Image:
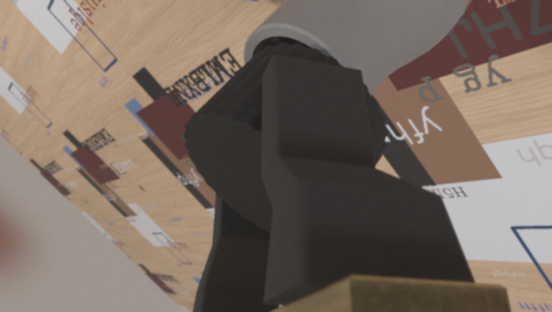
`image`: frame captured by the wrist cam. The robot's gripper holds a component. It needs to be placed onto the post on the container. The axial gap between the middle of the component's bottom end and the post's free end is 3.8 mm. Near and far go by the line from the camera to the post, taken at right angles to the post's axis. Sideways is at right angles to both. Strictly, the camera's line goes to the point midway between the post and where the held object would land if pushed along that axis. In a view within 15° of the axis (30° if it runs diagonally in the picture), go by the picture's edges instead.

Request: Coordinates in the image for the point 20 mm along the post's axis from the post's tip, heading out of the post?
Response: [254, 131]

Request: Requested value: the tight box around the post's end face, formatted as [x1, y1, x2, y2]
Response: [244, 27, 353, 133]

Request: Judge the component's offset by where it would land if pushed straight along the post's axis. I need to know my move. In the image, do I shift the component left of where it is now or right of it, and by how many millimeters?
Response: Left of it, 8 mm

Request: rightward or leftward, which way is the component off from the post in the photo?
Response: rightward

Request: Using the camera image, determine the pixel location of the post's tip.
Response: [296, 84]

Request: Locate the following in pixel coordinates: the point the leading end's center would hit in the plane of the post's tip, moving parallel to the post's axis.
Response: [320, 103]

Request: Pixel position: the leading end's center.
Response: [313, 112]

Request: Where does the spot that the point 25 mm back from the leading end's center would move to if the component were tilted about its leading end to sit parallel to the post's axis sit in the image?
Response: [260, 176]

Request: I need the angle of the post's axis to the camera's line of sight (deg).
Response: 52°

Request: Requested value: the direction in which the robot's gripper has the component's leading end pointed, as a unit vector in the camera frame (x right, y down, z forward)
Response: [0.55, -0.67, 0.50]

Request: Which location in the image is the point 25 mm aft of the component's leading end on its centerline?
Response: [259, 176]

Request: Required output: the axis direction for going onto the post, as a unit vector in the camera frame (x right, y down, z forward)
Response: [0.55, -0.67, 0.50]
